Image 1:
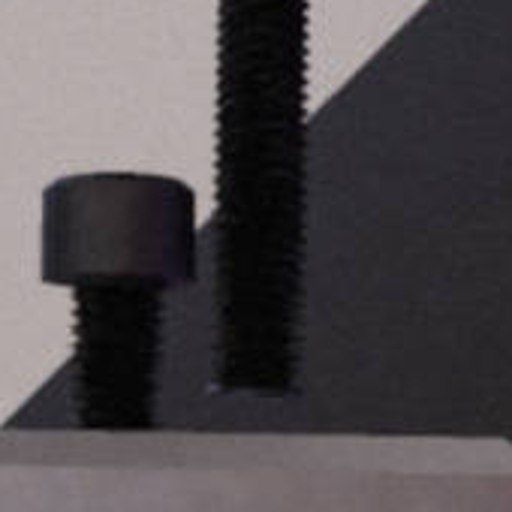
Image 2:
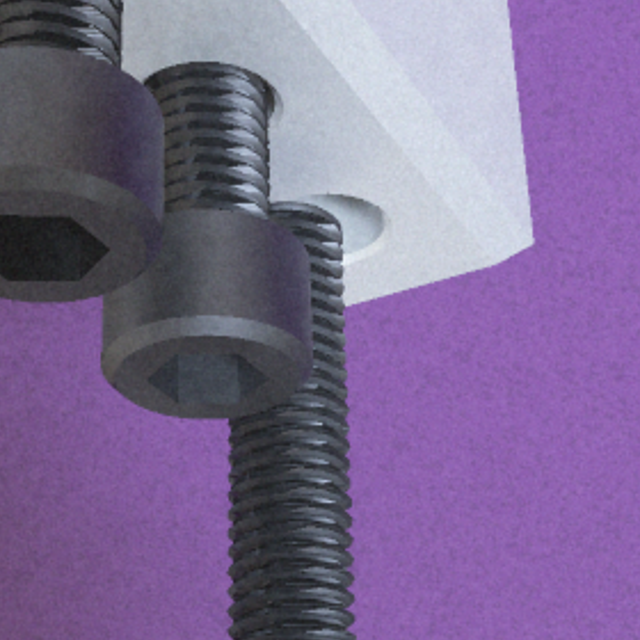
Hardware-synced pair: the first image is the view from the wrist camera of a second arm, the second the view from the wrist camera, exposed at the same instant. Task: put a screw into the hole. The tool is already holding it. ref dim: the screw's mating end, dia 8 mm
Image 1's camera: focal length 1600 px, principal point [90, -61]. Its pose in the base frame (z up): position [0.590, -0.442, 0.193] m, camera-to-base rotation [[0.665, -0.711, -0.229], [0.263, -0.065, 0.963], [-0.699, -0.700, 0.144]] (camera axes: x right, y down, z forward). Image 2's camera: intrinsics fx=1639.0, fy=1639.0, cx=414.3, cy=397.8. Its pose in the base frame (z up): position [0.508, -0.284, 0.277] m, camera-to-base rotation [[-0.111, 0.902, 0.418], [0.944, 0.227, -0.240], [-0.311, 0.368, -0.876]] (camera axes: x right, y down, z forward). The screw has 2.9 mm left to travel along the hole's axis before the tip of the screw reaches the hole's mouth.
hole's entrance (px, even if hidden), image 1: [332, 438]
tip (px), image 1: [256, 397]
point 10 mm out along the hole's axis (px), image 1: [328, 305]
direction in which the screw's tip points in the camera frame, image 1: [-0.05, 0.96, -0.28]
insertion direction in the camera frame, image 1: [-0.02, 0.95, -0.31]
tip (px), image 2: [285, 228]
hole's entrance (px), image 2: [324, 231]
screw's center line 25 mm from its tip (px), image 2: [291, 578]
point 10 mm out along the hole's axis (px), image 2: [330, 353]
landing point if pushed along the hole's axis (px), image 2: [284, 192]
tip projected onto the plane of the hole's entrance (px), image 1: [257, 436]
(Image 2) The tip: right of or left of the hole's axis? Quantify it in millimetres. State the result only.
left, 2.7 mm
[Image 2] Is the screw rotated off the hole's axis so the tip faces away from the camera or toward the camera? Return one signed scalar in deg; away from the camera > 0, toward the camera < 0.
-2
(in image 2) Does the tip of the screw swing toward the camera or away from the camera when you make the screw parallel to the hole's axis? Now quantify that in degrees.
away, 2 deg
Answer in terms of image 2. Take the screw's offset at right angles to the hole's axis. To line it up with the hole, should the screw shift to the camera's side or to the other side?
the other side
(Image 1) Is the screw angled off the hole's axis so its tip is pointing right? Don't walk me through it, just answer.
no
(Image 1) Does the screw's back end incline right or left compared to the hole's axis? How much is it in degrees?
right, 2 deg
